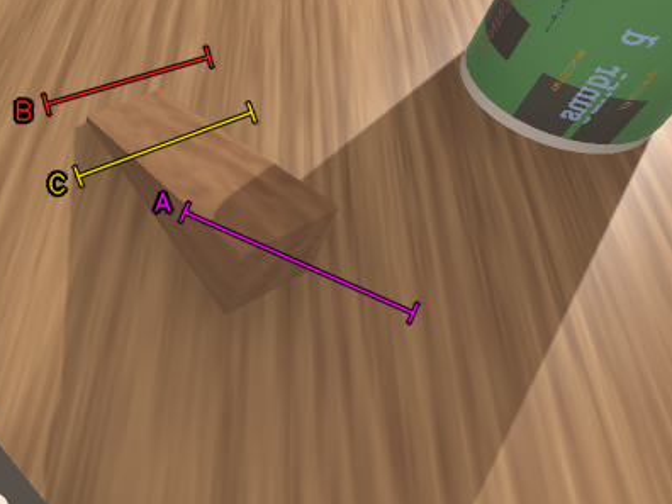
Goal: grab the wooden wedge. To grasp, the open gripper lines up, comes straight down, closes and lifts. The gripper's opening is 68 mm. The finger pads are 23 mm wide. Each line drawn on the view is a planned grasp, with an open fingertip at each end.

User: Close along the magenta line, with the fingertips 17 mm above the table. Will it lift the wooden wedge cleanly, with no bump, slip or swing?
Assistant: No
